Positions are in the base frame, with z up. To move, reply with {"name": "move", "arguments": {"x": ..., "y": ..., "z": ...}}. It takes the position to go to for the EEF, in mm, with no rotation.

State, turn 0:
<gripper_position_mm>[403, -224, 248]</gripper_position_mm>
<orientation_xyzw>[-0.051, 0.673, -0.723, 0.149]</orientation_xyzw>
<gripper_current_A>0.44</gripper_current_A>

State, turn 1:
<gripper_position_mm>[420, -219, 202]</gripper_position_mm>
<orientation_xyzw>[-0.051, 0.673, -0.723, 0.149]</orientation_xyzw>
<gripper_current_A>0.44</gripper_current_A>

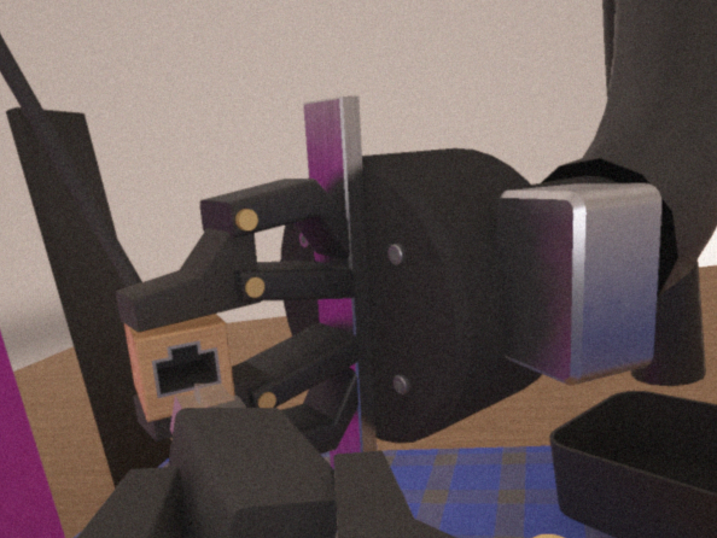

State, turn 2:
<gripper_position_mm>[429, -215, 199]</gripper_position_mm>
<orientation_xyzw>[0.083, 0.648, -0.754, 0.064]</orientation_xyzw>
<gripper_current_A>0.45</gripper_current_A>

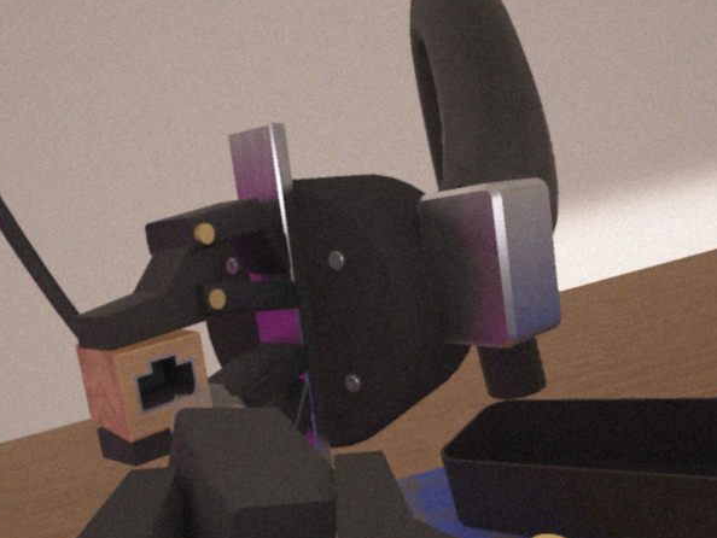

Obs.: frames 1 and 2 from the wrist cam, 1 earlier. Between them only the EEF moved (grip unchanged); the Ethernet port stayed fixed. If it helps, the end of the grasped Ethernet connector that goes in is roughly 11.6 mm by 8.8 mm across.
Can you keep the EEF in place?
{"name": "move", "arguments": {"x": 429, "y": -215, "z": 199}}

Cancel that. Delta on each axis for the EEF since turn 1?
[9, 4, -3]
